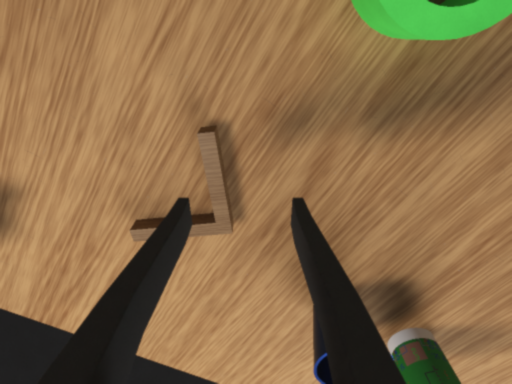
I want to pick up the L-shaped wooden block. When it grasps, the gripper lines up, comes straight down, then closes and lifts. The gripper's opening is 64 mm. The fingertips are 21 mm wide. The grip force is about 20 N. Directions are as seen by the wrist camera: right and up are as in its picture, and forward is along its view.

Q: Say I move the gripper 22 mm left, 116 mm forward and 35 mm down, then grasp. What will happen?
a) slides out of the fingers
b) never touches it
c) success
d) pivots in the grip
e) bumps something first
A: e

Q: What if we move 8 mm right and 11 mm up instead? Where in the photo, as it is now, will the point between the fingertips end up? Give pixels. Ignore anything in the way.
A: [253, 194]

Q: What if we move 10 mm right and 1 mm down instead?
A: [256, 213]
